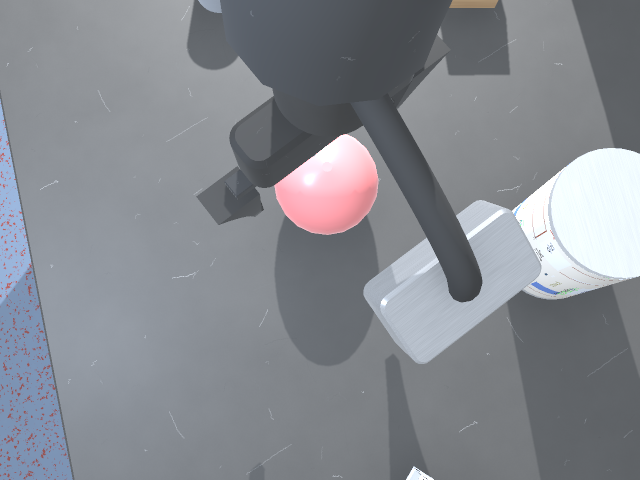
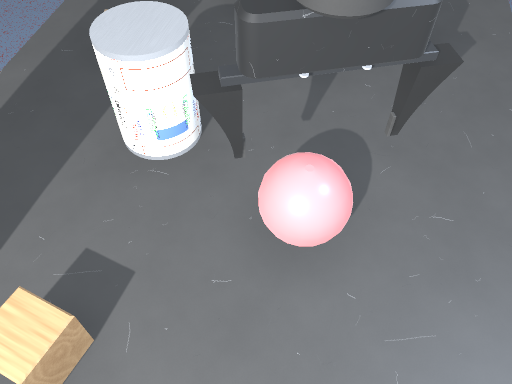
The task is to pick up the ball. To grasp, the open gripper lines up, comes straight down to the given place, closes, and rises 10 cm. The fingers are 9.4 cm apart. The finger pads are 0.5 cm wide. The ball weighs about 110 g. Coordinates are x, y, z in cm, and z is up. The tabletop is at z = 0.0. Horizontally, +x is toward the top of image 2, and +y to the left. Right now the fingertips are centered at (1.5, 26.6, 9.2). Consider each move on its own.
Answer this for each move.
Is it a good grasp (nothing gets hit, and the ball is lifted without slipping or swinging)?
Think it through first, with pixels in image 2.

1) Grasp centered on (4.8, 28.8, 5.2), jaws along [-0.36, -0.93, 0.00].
Open fingertips: (222, 134) and (339, 166)
Their height above the table: 5.2 cm
Way in: a finger hits the ball at (339, 166).
Answer: No

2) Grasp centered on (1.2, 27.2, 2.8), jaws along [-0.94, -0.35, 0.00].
Open fingertips: (277, 162) and (327, 257)
Their height above the table: 2.8 cm
Way in: clear.
The fingers overlap it by 4.1 cm from their tips.
Width at the pads: 6.9 cm
Once gripped, the pads press on it head-on.
Weight: about 110 g
Center of mass: (305, 199), 0.4 cm horizontally from the middle of where it's gripped
The pads can hold that.
Answer: Yes

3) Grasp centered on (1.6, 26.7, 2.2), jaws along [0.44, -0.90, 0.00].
Open fingertips: (250, 229) and (356, 186)
Their height above the table: 2.2 cm
Way in: clear.
The fingers overlap it by 4.8 cm from their tips.
Width at the pads: 7.0 cm
Once gripped, the pads press on it head-on.
Weight: about 110 g
Center of mass: (305, 199), 0.1 cm horizontally from the middle of where it's gripped
The pads can hold that.
Answer: Yes

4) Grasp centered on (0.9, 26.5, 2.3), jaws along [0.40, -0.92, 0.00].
Open fingertips: (252, 234) and (362, 193)
Their height above the table: 2.3 cm
Way in: clear.
The fingers overlap it by 4.6 cm from their tips.
Width at the pads: 6.8 cm
Once gripped, the pads press on it about 10° from head-on.
Weight: about 110 g
Center of mass: (305, 199), 0.6 cm horizontally from the middle of where it's gripped
The pads can hold that.
Answer: Yes
